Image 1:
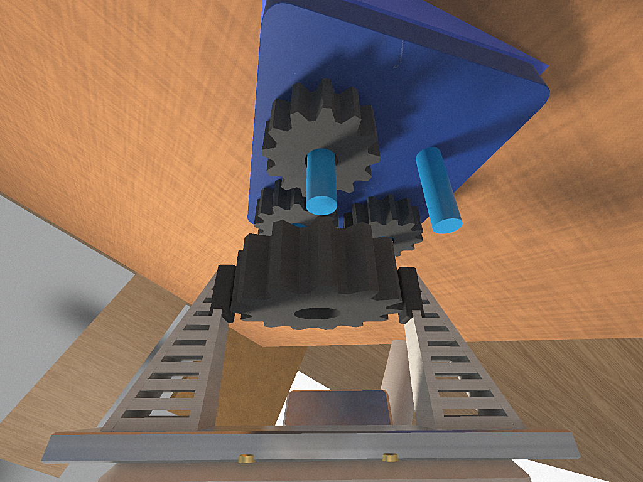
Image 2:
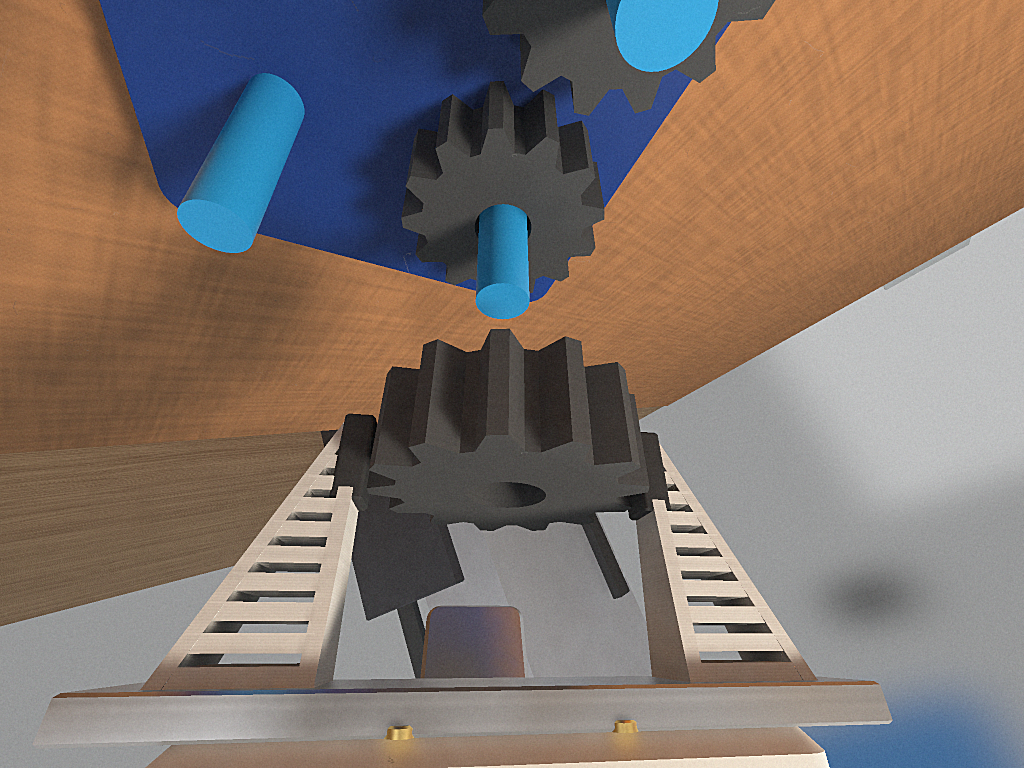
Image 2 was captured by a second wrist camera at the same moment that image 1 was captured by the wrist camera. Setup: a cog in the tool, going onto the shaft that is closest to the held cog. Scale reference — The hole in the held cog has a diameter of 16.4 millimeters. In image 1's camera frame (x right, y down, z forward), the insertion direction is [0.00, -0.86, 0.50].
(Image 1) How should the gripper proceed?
Swing the cog's rear end 2.1° towards the camera, pivoting on its leading end. Shift the cog 1.9 mm right and 4.5 mm away from the camera. Then guide it straight on.
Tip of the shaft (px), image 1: [321, 206]
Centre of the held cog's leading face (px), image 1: [316, 258]
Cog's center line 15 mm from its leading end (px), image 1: [317, 296]
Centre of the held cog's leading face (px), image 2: [508, 407]
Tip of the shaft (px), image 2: [502, 302]
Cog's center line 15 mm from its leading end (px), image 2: [507, 467]
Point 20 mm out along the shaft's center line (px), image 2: [502, 367]
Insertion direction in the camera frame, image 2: [0.00, -0.86, 0.50]
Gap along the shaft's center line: 28.1 mm
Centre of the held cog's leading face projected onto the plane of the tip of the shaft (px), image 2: [508, 313]
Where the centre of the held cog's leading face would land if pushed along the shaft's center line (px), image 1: [317, 199]
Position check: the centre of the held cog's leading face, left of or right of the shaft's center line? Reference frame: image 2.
Right
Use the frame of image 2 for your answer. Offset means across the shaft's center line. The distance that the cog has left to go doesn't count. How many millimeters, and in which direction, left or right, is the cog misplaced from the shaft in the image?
1.4 mm, right
